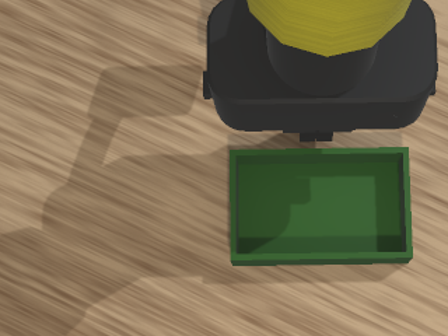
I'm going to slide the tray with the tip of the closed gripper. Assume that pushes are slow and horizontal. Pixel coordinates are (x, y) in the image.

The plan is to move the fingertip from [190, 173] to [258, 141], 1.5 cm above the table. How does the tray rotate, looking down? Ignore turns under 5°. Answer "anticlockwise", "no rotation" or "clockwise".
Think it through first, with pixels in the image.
In the image, it goes mostly right.
The center of mass is at [319, 208].
The push's line passes above the center of mass.
Pushing right, above the center of mass, turns it clockwise.
Answer: clockwise
